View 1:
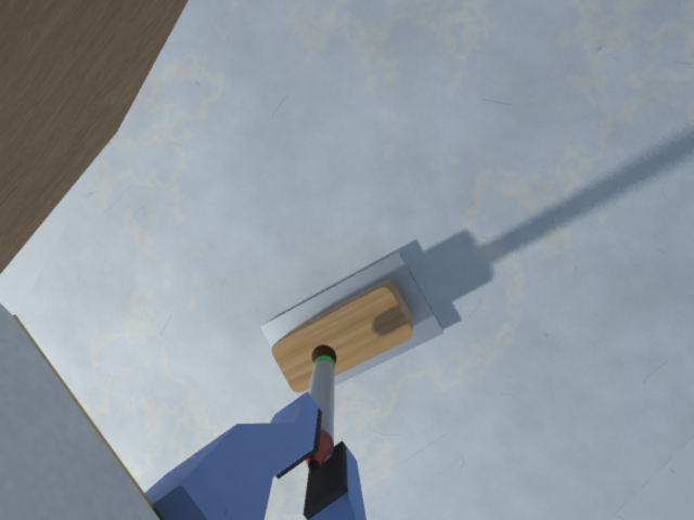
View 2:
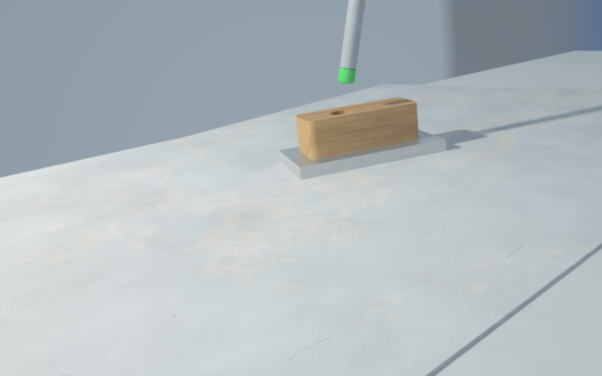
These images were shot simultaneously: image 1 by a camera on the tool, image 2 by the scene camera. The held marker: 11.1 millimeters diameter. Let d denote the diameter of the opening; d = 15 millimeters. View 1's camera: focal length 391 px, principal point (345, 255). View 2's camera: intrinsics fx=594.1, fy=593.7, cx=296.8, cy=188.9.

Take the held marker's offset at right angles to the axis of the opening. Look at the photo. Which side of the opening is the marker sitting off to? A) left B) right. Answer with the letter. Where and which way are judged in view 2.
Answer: B
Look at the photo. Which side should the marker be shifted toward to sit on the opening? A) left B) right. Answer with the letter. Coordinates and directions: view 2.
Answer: A
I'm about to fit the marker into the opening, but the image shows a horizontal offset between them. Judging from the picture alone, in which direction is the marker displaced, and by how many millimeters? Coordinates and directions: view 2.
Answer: Right, 5.5 mm.
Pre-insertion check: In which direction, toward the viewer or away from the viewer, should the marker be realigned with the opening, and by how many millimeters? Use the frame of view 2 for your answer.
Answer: Toward the viewer, 1.6 mm
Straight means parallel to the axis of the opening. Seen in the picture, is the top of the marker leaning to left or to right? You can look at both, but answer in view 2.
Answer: right
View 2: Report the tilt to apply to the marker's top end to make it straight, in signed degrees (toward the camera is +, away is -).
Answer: +2.5°
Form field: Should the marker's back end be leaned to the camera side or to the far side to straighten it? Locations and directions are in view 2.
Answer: The back end should be leaned 2.5° to the camera side.
